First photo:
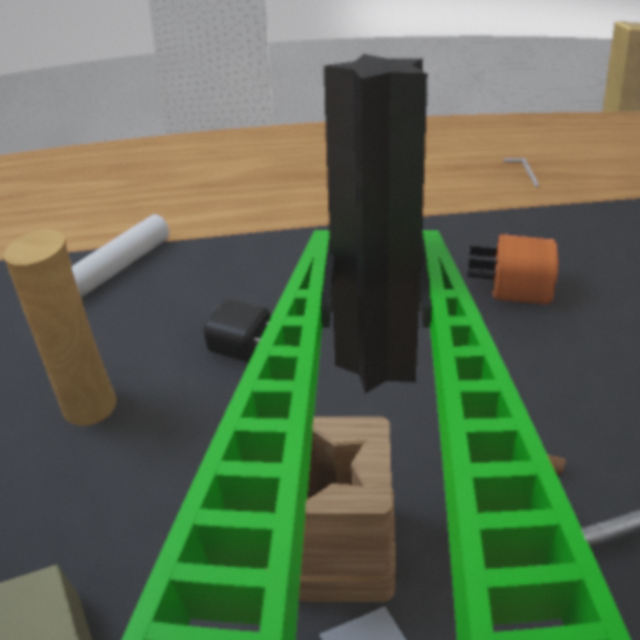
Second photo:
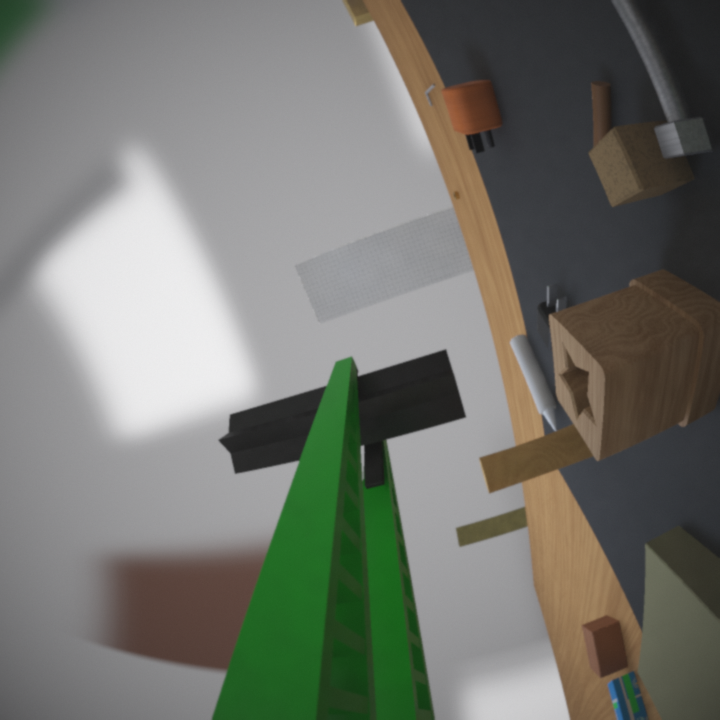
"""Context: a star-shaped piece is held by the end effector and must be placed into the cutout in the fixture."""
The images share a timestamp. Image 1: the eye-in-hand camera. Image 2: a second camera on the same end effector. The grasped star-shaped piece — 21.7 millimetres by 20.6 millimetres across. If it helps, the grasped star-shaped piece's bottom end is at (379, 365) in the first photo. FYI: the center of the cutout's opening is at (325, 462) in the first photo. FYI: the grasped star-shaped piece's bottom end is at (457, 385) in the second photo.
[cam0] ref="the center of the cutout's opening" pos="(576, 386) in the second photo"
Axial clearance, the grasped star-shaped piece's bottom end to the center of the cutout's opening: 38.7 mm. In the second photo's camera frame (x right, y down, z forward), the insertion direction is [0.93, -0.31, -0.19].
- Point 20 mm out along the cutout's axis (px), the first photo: (321, 417)
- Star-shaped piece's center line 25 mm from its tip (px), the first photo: (379, 285)
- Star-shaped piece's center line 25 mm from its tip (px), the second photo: (378, 408)
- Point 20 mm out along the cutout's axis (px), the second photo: (522, 406)
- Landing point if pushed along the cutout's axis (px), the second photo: (572, 345)
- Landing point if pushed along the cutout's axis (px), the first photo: (378, 460)
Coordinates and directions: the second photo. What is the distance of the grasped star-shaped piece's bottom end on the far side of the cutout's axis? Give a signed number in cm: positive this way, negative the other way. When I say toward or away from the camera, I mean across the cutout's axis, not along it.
-1.0
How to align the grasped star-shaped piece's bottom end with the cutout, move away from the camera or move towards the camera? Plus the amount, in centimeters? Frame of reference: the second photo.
1.0 cm away
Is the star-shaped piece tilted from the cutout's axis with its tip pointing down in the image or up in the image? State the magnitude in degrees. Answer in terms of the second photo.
1 degree down
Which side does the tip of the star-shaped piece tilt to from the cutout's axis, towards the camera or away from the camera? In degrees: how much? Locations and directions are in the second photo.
2 degrees towards
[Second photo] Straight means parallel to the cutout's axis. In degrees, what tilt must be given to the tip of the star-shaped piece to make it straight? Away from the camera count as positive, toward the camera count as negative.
+2°
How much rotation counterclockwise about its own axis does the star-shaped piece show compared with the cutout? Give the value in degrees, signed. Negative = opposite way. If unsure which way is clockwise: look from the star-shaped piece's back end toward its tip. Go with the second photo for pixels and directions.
0
